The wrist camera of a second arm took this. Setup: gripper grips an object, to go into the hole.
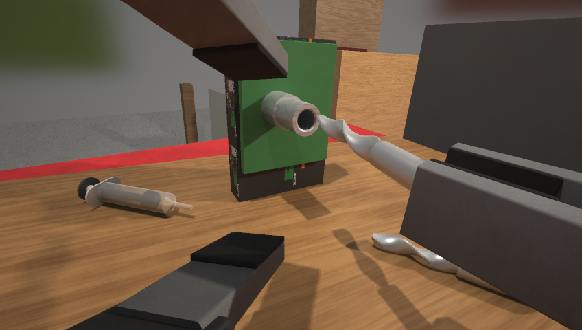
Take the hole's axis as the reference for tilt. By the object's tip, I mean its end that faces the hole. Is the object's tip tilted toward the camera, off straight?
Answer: No.

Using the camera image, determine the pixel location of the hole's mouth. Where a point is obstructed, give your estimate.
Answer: [306, 120]

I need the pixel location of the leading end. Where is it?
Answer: [325, 121]

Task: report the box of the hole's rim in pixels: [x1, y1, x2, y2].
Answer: [298, 110, 315, 130]

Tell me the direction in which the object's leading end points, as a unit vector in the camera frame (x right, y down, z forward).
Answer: [-0.36, -0.40, 0.85]

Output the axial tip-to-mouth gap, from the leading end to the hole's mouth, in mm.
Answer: 18.0 mm

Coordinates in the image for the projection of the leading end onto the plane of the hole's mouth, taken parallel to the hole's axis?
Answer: [308, 114]

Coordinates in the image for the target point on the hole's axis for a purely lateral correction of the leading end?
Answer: [323, 127]
